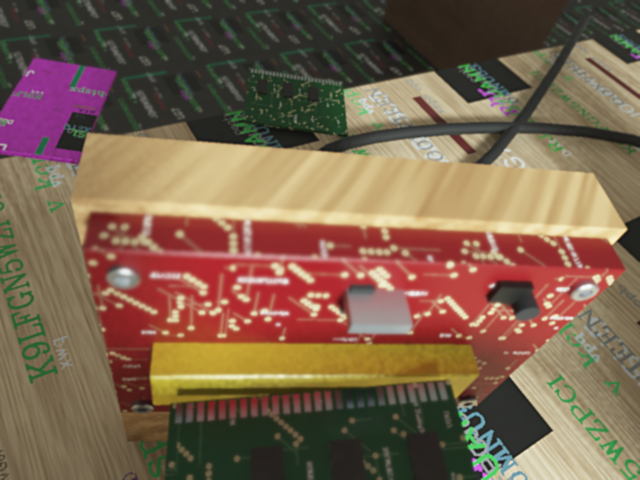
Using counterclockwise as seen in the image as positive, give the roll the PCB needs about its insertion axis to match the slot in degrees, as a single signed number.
-10
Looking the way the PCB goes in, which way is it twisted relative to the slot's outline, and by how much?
Counterclockwise, 10°
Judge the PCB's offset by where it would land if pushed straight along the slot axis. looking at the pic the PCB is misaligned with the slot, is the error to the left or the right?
to the left
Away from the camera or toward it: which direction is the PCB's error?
Toward the camera.
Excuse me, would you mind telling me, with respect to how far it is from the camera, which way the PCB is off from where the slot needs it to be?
Too near the camera
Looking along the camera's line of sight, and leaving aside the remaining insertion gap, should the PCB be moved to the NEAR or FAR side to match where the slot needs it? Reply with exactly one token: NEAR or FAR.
FAR
